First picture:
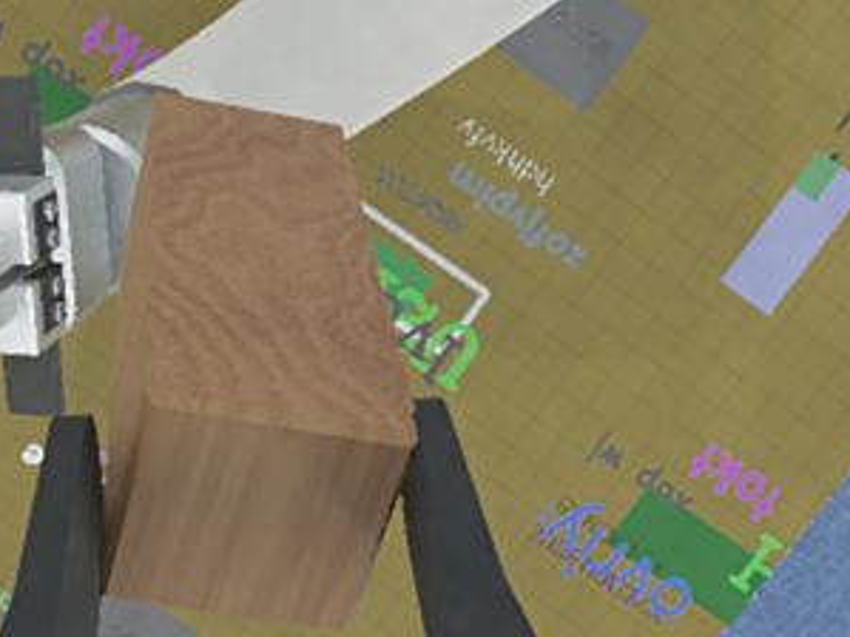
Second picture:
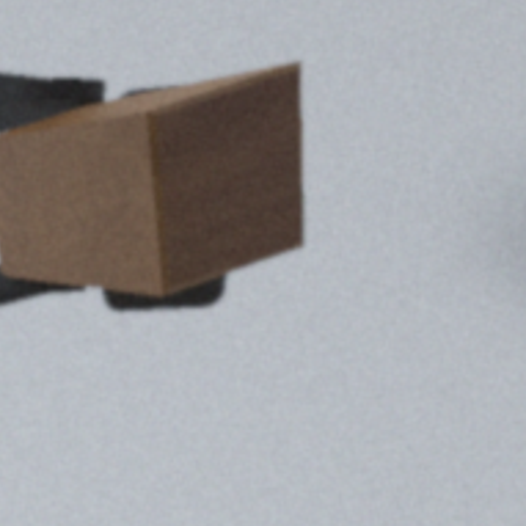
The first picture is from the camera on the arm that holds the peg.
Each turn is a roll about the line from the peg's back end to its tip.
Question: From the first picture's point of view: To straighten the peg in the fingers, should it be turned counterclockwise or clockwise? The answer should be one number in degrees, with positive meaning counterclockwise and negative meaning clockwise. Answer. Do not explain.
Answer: 16
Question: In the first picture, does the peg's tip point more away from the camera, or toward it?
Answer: Away
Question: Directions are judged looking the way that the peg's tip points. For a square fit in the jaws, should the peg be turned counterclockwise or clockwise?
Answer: Counterclockwise
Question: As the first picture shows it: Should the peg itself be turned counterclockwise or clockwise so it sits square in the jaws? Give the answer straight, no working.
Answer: Counterclockwise
